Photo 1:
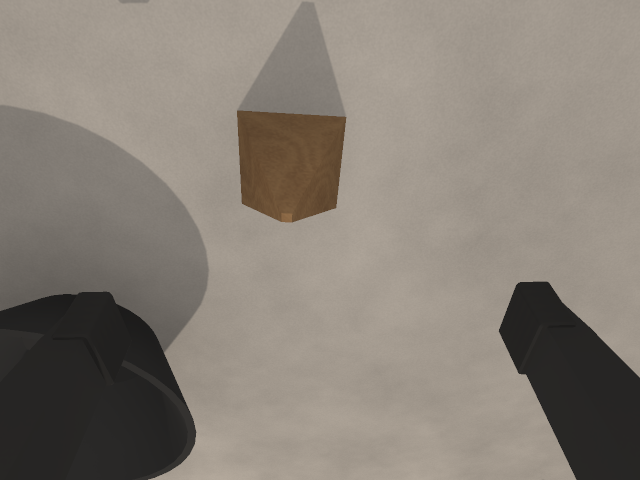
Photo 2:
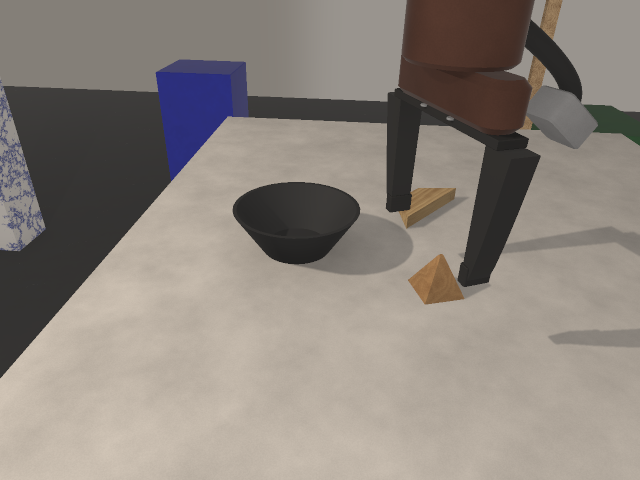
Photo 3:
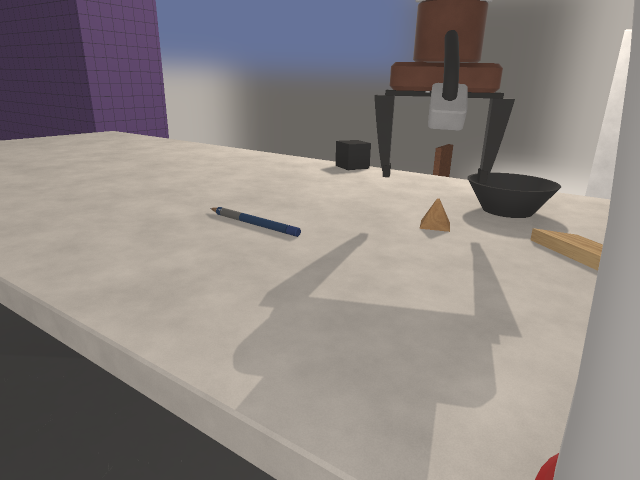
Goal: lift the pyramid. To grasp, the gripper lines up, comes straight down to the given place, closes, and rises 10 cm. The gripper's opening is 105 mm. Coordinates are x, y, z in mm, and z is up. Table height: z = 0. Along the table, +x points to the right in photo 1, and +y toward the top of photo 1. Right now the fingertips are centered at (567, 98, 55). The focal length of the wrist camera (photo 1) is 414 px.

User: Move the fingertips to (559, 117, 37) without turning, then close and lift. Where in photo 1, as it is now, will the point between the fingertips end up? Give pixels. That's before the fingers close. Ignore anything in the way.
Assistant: (286, 219)

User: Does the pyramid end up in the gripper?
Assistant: No
